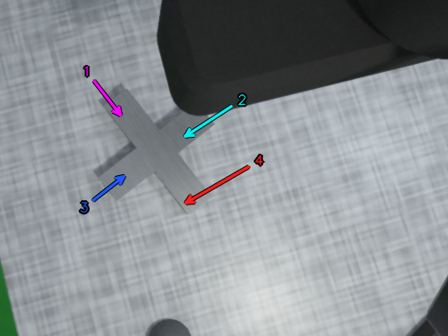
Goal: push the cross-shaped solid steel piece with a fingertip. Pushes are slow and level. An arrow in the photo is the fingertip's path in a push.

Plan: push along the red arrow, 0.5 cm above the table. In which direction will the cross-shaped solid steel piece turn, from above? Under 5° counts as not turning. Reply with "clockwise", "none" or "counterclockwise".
clockwise
